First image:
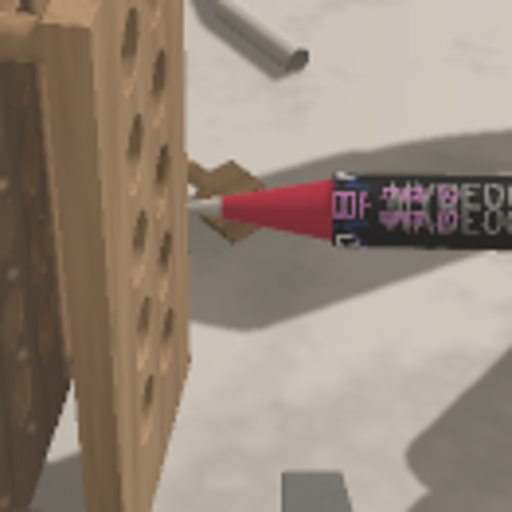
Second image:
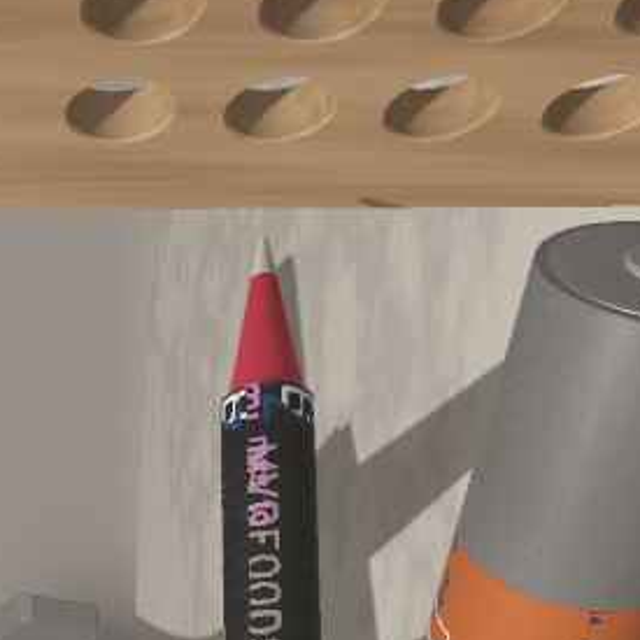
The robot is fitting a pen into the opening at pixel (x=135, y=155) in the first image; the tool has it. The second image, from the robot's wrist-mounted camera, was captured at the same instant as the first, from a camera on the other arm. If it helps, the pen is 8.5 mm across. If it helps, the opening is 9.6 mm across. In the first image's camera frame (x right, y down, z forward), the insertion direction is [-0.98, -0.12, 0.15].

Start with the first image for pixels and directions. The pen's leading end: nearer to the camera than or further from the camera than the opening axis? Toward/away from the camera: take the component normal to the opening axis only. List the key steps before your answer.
The first image: leading end at x=185, y=206, opening at x=135, y=155
The second image: leading end at x=263, y=239, opening at x=280, y=110
Let g be the gap along the axis, d the offset away from the first image's camera, and s the offset downward in the first image
s ≈ 5.5 mm
In the first image it looks 6.3 mm out along the axis: 0.98 g + 0.19 d = 6.3
In the second image it looks -2.0 mm across the axis (right is positive): 0.78 d + 0.62 s = -2.0
Solving: g = 7.8 mm, d = -6.9 mm
=> nearer

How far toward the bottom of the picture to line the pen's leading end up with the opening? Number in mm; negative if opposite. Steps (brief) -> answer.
Leading end at x=185, y=206, opening at x=135, y=155
Gap along the axis ≈ 7.8 mm
Pushed straight in, it lands at x=120, y=200
Its miss has a component of 46.3 px toward the bottom of the picture
Scale that way ≈ 8.46 px/mm
Offset = 46.3 / 8.46 = 5.5 mm
=> -5.5

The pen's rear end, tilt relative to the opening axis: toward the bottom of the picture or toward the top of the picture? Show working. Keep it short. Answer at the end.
Leading end at x=185, y=206
30 mm back along its center line: x=445, y=212
If it were straight, that would be at x=444, y=232
The difference has a component of 20.3 px toward the top of the picture
At about 8.84 px/mm, that's 20.3 / 8.84 = 2.3 mm
Its rear end leans asin(2.3 / 30) = 4° that way, so its leading end points toward the bottom of the picture
=> up

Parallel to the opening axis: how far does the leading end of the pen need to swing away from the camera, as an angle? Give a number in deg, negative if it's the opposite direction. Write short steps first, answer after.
If it were straight, the pen would be seen about 81° from end-on
It's seen about 84° from end-on
Its rear end leans 84 - 81 = 3° further from the camera, so its leading end points nearer to the camera
=> 3

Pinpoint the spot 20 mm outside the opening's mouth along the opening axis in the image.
x=299, y=170

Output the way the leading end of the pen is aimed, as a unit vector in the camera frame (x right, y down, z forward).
[-0.99, -0.03, 0.11]

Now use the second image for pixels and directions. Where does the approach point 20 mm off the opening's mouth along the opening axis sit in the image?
x=287, y=318

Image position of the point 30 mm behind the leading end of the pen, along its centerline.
x=269, y=531

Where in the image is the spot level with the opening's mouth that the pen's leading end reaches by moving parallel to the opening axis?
x=260, y=164
